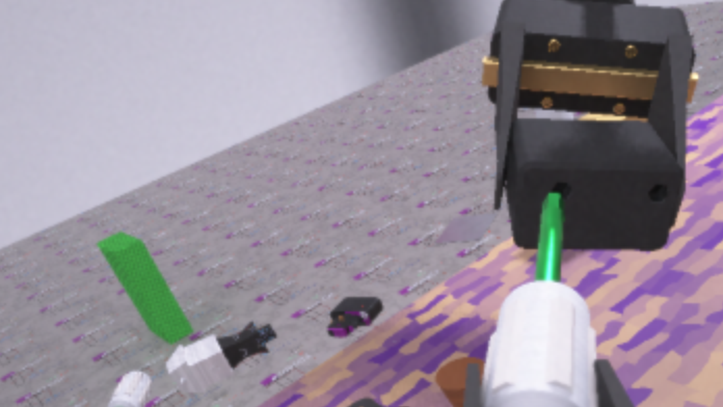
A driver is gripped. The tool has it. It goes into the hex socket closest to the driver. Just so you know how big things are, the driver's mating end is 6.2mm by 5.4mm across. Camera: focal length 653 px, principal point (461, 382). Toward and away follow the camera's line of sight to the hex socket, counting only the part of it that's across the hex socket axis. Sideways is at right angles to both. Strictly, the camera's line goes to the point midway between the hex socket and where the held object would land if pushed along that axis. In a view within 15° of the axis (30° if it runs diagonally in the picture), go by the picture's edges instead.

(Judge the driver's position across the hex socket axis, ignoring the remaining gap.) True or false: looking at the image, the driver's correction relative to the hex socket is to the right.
True
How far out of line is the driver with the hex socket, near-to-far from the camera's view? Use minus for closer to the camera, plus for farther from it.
-10.8 mm
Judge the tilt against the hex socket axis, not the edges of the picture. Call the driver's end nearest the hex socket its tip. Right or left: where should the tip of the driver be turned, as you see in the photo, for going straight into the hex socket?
left
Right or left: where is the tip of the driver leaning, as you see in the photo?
right
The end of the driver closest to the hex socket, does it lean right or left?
It leans right.
